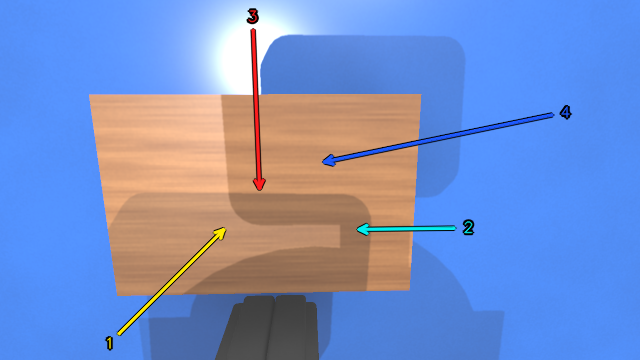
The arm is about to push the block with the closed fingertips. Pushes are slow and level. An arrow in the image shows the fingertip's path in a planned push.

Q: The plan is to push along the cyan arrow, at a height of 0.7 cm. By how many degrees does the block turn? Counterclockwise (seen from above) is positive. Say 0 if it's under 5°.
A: -11

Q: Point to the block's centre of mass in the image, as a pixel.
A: (269, 182)
